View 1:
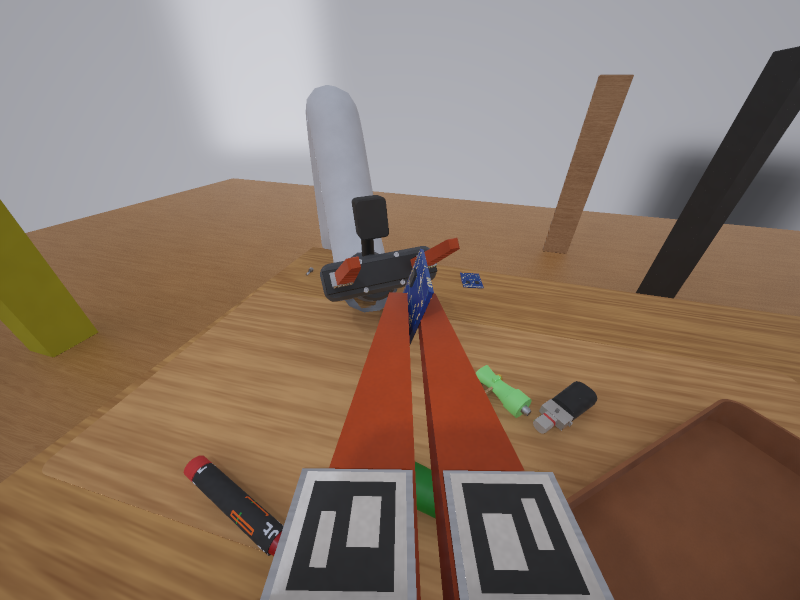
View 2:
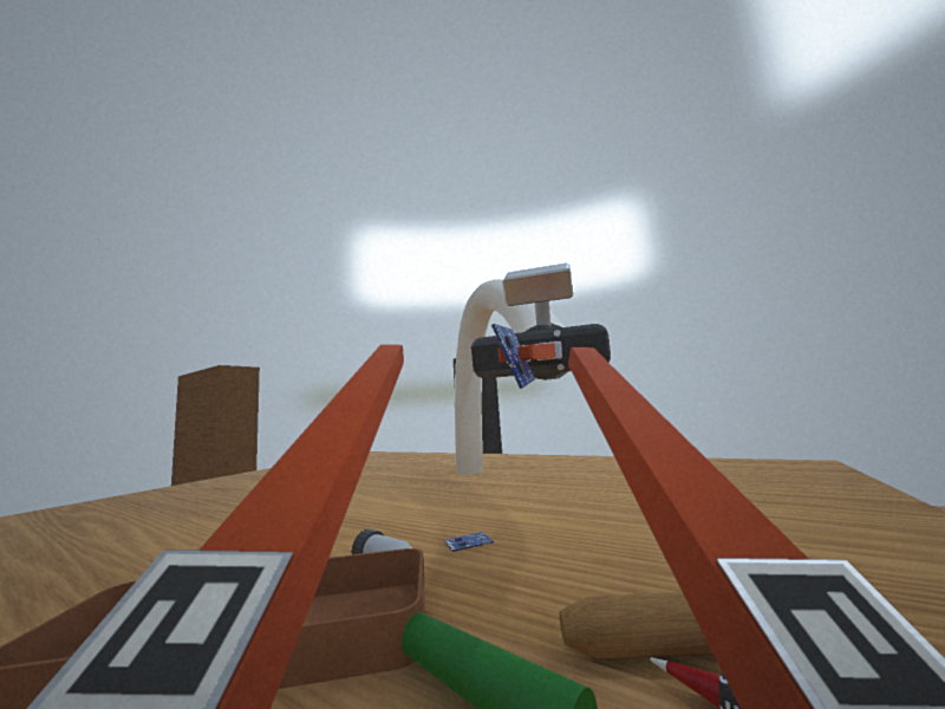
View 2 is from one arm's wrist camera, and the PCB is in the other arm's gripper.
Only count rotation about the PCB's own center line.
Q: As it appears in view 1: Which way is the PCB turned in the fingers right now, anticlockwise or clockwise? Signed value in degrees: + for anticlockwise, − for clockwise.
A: -19
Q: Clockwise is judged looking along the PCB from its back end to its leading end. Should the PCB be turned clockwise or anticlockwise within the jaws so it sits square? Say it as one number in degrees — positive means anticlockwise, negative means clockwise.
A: 19
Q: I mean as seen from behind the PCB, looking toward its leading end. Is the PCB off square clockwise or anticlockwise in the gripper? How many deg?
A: 19 degrees clockwise
